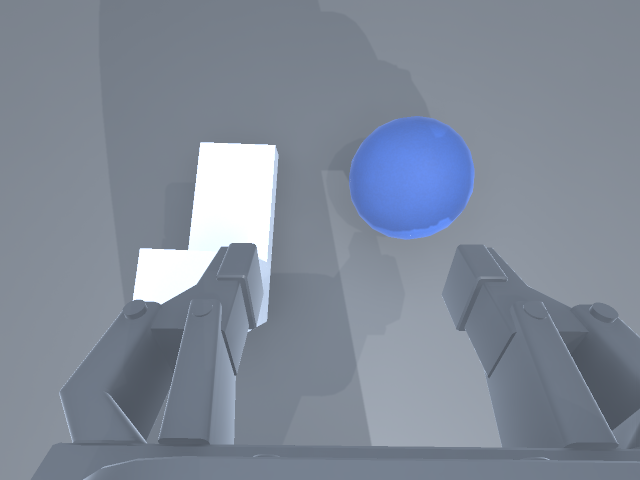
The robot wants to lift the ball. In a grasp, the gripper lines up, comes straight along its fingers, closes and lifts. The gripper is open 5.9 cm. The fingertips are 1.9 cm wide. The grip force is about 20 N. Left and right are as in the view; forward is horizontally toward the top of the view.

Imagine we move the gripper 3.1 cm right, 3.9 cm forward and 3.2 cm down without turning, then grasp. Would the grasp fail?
No.

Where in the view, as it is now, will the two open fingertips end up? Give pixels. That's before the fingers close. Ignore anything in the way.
(348, 185) and (483, 186)

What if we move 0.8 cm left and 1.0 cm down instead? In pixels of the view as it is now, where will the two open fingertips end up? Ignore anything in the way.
(244, 272) and (415, 273)

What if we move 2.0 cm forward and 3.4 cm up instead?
(232, 166) and (505, 167)

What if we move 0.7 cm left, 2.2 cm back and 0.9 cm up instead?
(228, 346) and (442, 348)

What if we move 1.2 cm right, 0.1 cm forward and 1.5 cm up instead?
(292, 264) and (516, 265)
